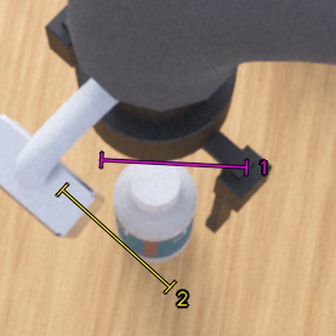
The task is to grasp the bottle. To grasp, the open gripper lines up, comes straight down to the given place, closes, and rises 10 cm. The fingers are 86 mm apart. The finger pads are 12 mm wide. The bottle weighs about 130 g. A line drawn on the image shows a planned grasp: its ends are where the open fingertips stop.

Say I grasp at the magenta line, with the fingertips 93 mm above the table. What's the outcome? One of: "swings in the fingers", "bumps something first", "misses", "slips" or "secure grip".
slips
